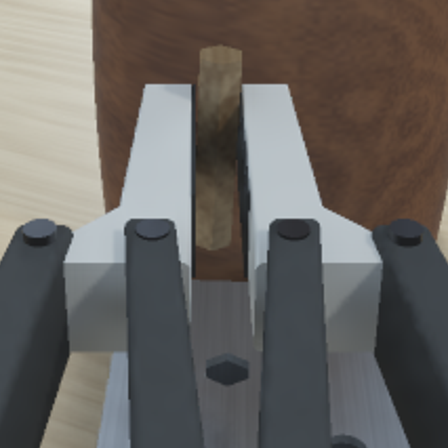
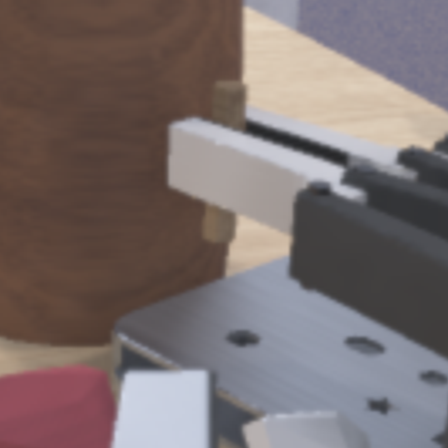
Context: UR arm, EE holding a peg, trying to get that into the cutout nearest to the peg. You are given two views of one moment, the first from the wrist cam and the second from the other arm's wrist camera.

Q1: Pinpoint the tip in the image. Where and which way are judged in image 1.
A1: x=211, y=238
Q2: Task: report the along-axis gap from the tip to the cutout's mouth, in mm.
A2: 25.0 mm
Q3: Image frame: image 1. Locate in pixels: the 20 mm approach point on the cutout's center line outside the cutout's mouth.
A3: x=229, y=282
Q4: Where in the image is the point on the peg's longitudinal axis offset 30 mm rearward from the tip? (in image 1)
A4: x=219, y=92
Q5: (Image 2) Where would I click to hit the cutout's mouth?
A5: x=243, y=338
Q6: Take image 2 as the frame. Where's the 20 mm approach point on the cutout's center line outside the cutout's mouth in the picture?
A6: x=249, y=262
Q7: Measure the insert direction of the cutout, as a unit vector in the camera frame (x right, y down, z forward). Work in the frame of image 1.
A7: [-0.01, 0.90, 0.44]
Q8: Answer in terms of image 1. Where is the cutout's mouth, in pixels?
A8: x=227, y=369
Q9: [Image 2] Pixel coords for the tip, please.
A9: x=219, y=237
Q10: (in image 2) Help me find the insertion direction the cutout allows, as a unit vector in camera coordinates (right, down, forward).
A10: [-0.02, 0.86, 0.51]
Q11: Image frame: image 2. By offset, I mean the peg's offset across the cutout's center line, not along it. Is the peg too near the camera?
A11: No
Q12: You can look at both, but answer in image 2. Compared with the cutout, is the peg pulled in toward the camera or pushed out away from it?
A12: Pushed out
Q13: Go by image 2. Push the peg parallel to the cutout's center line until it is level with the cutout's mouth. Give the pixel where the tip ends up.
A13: x=213, y=332
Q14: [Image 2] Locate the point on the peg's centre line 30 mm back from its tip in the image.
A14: x=229, y=114
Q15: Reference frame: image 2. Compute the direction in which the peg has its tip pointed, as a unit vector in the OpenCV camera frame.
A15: [-0.04, 0.87, 0.49]
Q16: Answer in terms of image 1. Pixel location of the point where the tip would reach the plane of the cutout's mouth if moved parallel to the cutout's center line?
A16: x=209, y=345
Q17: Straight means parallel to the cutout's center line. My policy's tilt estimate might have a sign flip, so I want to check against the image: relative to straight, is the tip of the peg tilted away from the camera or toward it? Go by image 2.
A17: The tip is tilted toward the camera.
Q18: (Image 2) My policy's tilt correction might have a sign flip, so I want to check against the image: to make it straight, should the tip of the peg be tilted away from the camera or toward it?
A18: The tip should be tilted away from the camera.
